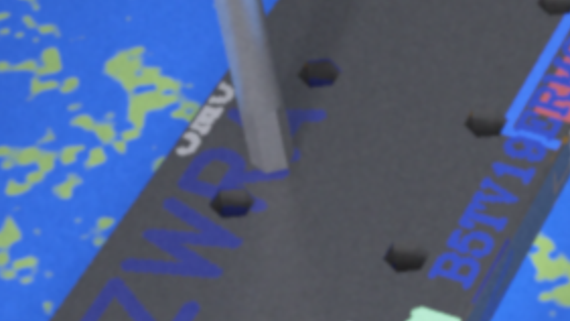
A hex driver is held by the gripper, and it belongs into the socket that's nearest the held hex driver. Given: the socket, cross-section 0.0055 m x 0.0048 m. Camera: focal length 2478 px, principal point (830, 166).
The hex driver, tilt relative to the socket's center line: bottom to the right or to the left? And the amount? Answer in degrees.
Right, 3 deg
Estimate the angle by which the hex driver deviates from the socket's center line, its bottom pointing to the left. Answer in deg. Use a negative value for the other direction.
-3
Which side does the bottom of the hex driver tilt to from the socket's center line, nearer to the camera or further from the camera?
Nearer
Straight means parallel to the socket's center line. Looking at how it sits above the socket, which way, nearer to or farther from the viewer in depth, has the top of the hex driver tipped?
Away from the viewer
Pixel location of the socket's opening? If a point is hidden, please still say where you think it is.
(232, 202)
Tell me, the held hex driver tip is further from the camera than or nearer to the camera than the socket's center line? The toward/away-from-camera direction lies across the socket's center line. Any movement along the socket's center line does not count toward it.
Further
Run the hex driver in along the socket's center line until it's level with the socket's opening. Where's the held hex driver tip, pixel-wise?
(273, 161)
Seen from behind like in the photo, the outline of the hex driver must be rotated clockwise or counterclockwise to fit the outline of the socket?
clockwise
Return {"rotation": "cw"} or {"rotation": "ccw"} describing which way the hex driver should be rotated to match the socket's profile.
{"rotation": "cw"}
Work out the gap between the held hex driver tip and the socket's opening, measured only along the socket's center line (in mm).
0 mm
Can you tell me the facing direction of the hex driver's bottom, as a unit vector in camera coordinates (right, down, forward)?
[-0.01, 0.69, 0.72]
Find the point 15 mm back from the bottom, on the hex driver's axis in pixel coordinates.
(253, 69)
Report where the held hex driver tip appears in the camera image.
(273, 159)
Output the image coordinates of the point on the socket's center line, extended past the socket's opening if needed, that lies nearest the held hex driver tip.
(232, 200)
